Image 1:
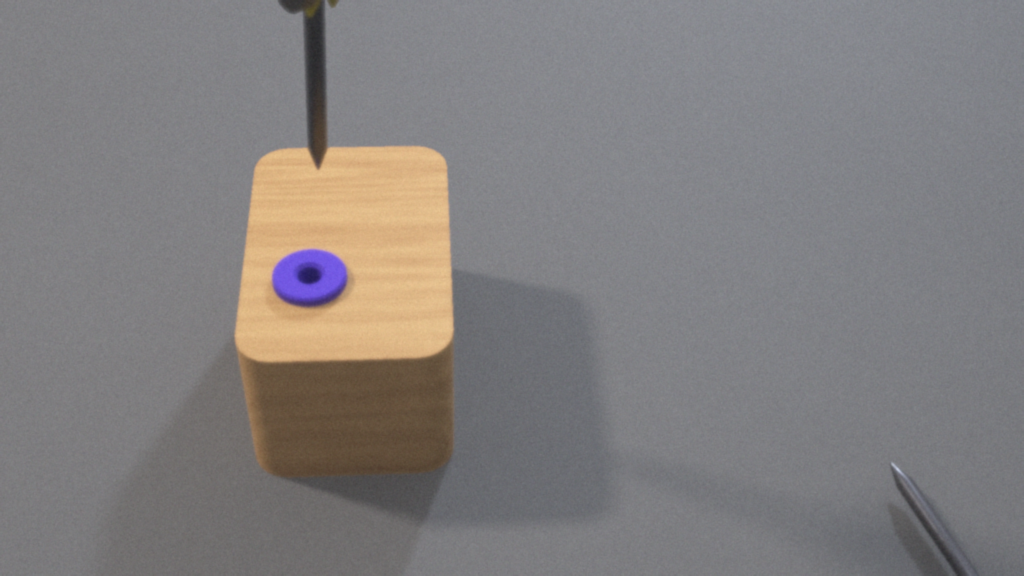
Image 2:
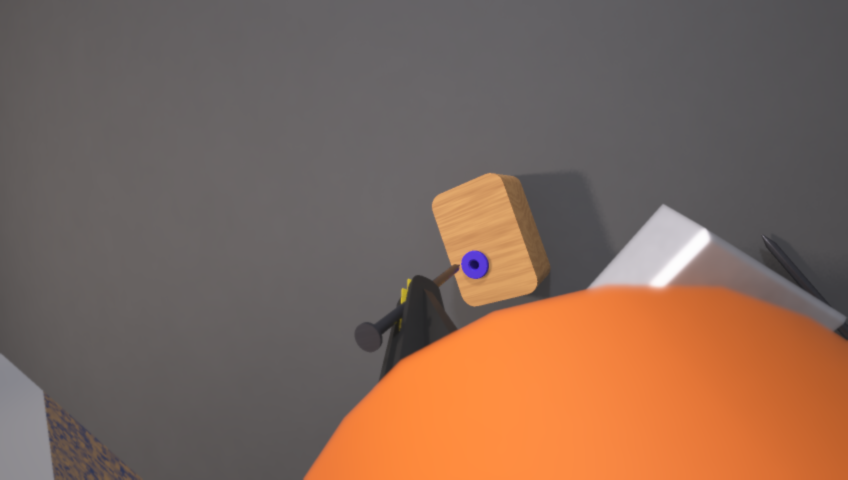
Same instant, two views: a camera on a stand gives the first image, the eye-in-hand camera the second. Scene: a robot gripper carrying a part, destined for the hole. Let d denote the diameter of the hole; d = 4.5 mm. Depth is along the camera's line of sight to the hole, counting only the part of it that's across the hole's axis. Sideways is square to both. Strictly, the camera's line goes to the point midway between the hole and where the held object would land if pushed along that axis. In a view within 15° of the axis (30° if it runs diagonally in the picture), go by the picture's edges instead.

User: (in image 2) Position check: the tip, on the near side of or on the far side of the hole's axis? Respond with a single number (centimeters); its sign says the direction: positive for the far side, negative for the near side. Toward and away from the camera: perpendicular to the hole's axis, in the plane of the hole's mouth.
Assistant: -0.4

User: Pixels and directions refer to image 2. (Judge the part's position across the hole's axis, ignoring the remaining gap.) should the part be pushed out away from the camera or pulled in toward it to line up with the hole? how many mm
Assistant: pushed out away from the camera, 4 mm

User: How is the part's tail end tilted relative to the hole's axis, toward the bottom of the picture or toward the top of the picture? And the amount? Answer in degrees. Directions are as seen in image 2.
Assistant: Down, 6°

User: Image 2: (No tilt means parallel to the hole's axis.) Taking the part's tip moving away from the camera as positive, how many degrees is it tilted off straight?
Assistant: 3°

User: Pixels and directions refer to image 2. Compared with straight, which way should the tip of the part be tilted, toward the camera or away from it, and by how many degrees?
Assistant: Toward the camera, 3°
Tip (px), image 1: [318, 169]
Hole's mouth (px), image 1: [309, 273]
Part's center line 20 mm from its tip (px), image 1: [315, 79]
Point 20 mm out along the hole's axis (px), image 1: [299, 188]
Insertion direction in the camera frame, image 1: [-0.02, 0.71, 0.71]
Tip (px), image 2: [459, 265]
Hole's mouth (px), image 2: [473, 265]
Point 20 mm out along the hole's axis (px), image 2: [456, 273]
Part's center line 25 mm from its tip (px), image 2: [437, 282]
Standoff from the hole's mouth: 2.2 cm
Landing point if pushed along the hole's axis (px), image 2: [477, 256]
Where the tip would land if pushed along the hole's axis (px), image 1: [327, 260]

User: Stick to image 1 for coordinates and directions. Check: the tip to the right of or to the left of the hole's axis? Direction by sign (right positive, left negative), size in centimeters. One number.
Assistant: 0.3

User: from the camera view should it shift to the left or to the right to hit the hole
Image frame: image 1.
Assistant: to the left

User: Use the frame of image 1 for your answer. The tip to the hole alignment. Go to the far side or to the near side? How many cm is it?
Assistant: Near side, 0.3 cm

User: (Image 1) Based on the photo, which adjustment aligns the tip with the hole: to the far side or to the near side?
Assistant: Near side
